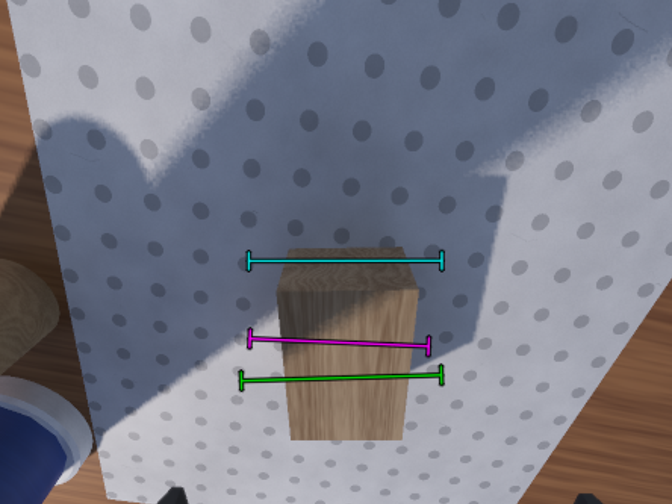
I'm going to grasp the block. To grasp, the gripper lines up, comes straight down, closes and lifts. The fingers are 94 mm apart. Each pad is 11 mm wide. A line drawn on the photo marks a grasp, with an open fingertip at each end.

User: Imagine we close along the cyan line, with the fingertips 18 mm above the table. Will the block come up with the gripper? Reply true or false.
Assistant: true
